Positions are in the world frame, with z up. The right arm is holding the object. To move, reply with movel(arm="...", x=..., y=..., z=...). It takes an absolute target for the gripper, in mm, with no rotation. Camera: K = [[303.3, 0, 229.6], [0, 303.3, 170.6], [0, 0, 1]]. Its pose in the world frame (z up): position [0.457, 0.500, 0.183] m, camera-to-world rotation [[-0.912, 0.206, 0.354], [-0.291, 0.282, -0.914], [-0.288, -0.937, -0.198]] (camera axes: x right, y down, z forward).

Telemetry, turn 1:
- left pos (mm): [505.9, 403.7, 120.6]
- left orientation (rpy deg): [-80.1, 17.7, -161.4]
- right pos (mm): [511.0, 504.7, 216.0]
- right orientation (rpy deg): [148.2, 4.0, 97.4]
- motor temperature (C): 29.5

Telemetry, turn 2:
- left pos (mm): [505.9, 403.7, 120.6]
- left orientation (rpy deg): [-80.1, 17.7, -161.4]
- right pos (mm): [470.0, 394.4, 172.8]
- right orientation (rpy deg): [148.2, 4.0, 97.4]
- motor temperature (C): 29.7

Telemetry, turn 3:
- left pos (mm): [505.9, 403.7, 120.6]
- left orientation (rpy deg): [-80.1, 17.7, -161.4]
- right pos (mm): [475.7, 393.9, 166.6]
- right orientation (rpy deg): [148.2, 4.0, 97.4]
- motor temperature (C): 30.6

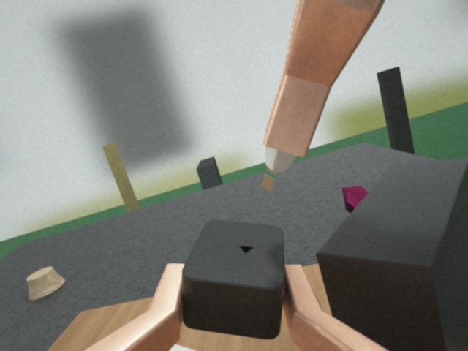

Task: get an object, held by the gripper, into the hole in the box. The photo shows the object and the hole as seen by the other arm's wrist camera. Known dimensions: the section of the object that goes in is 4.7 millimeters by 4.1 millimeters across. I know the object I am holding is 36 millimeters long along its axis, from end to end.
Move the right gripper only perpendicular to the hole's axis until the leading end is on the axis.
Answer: movel(arm="right", x=480.8, y=402.0, z=168.4)
